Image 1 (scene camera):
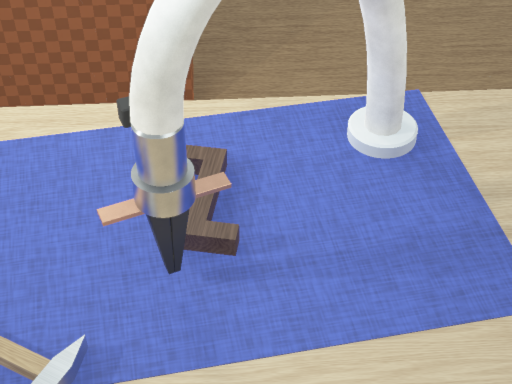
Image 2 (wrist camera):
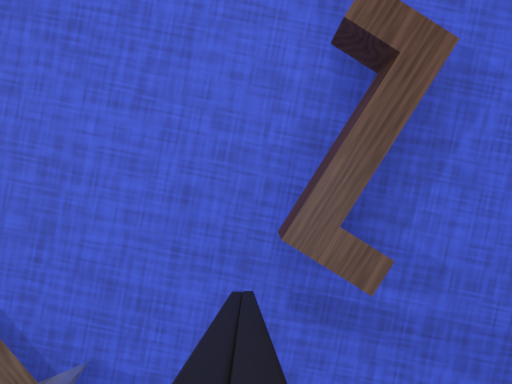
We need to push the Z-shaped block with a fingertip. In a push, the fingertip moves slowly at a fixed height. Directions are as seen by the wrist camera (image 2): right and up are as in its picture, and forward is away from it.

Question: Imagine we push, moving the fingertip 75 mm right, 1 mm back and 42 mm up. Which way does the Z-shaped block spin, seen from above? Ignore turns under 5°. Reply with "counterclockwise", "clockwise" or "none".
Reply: counterclockwise

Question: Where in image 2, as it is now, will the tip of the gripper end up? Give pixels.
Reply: (367, 234)

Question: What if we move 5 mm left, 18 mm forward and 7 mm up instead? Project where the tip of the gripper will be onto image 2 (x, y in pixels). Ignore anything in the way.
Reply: (237, 281)
